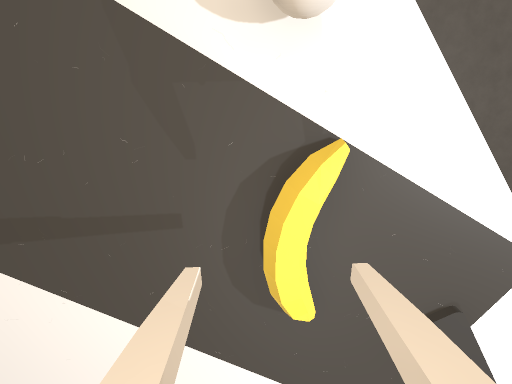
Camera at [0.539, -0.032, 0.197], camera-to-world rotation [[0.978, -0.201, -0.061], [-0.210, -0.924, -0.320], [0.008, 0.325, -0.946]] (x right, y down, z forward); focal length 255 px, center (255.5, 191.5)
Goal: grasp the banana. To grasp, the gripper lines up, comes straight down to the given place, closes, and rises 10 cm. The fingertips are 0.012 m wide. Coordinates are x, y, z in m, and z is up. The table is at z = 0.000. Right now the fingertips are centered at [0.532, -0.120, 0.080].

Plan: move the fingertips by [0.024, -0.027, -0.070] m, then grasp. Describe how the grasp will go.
It's held firmly, and lifts cleanly.
